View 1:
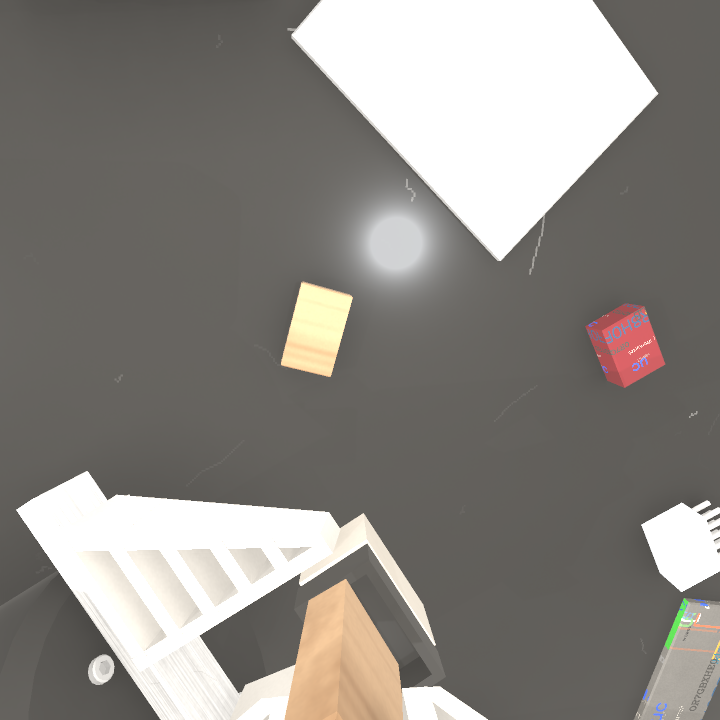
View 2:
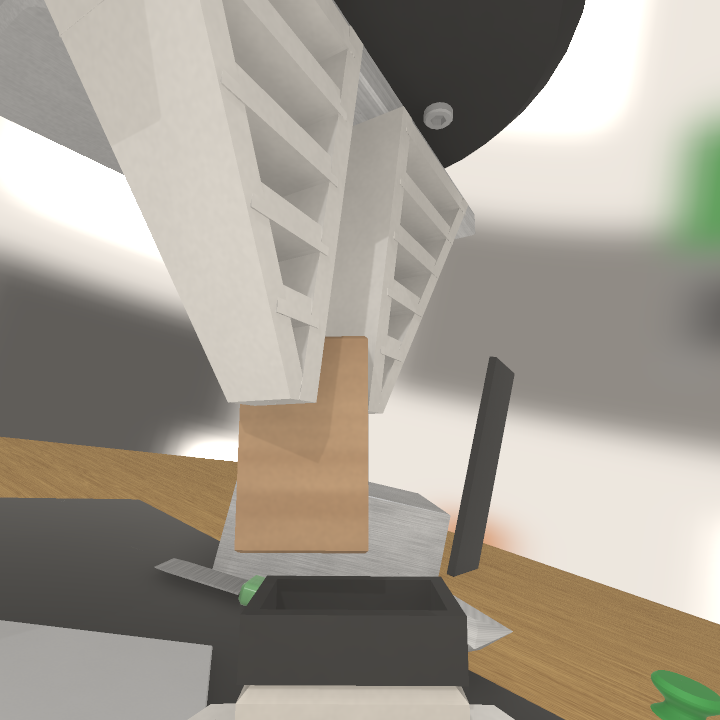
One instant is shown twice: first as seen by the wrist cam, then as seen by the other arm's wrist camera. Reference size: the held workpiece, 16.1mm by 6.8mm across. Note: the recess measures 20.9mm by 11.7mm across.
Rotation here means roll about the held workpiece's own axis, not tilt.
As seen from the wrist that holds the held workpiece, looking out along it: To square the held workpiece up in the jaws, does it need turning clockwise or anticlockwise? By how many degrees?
clockwise, 29°
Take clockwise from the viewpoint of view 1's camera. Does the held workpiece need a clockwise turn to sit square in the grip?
yes
